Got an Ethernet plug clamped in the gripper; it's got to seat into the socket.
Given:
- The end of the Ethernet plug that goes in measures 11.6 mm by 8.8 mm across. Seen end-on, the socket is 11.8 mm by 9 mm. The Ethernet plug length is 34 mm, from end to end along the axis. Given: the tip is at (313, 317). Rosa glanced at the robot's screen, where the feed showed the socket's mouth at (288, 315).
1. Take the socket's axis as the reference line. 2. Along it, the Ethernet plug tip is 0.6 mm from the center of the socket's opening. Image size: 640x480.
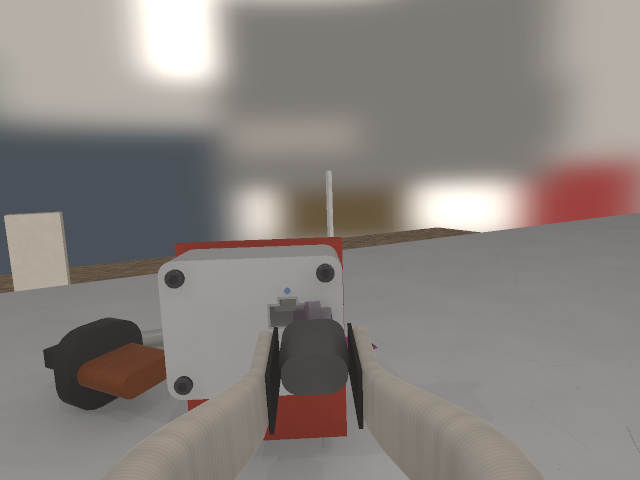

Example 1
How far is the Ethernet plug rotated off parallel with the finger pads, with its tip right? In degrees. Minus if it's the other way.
0
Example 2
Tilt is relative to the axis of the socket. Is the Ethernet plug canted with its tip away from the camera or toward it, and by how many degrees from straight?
Tip toward the camera, 3°
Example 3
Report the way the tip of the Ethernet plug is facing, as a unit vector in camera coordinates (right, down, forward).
[-0.04, -0.18, 0.98]
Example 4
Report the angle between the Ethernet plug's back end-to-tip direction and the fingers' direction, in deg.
2
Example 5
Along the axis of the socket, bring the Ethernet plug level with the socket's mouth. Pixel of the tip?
(313, 316)
